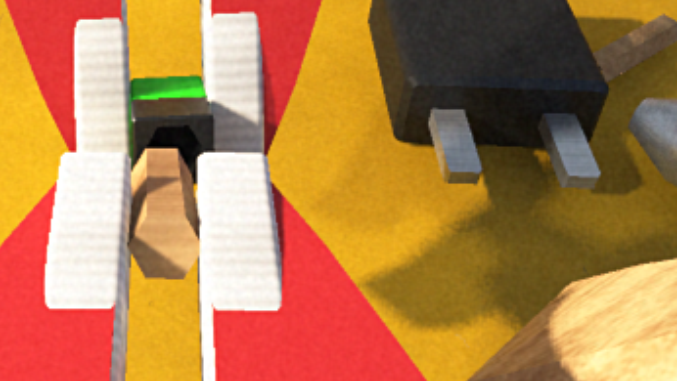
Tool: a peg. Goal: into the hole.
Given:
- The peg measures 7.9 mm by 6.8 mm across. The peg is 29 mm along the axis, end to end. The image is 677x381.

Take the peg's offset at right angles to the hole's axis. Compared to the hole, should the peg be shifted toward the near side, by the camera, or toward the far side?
Toward the near side, 1.3 mm.
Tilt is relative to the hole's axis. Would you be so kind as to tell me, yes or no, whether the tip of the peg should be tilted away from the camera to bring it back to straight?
No
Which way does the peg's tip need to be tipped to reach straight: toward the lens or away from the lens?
Toward the lens, by 4°.
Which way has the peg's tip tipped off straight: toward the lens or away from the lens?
Away from the lens, by 4°.
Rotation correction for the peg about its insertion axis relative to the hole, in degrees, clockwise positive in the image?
-4
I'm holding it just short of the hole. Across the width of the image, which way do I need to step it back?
To the right.
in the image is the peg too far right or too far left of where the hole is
too far left
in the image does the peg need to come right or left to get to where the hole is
right
